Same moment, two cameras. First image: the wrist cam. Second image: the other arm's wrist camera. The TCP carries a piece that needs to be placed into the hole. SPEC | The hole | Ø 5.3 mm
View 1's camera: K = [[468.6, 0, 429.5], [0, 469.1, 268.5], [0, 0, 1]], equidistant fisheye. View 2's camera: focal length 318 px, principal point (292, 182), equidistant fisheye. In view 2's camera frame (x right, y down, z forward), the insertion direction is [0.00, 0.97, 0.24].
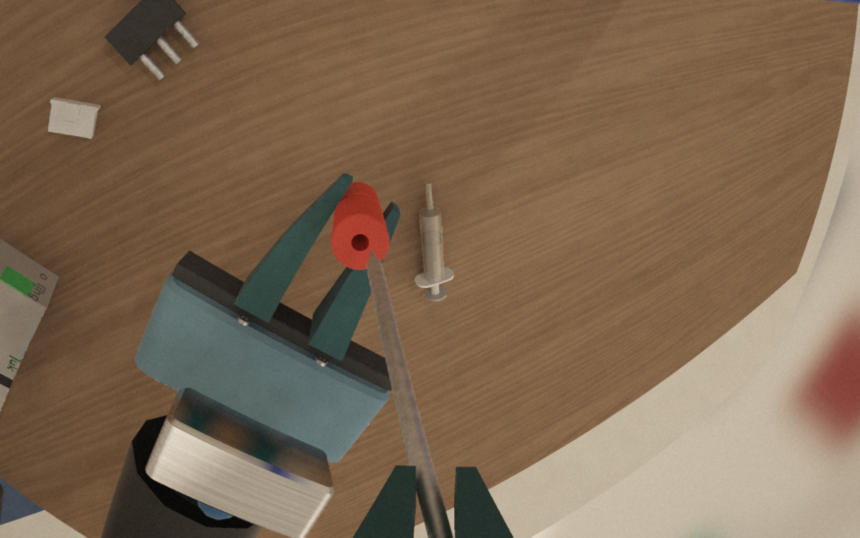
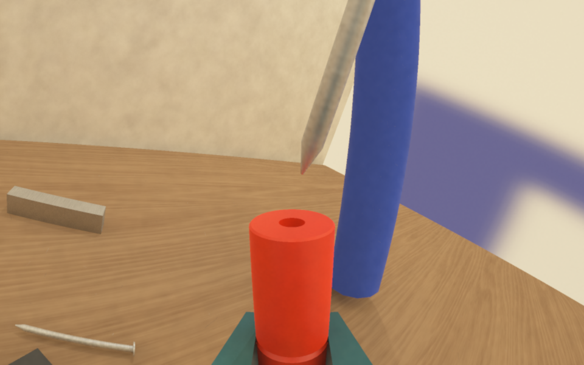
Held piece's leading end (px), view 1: (371, 251)
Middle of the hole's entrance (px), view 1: (360, 242)
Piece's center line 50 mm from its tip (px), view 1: (407, 409)
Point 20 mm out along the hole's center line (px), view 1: (362, 266)
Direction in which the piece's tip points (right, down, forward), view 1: [-0.23, -0.67, 0.70]
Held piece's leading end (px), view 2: (301, 173)
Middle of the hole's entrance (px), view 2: (291, 222)
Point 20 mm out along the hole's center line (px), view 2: (291, 121)
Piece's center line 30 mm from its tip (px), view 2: (352, 25)
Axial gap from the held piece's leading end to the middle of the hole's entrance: 10 mm
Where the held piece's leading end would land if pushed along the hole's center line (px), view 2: (301, 218)
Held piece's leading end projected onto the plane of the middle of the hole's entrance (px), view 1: (369, 240)

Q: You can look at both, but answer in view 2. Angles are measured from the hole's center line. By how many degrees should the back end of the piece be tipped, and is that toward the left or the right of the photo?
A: 17°, toward the left.

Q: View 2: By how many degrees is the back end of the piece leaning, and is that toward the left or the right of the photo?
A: 17°, toward the right.

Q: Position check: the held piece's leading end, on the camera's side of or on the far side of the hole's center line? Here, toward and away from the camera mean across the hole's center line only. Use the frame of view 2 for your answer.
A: Far side

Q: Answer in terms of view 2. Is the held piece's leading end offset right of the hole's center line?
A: Yes

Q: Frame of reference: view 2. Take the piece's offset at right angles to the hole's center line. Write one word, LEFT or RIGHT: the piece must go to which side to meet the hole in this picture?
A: LEFT

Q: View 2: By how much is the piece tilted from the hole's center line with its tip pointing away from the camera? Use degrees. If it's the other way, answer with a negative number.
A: 15
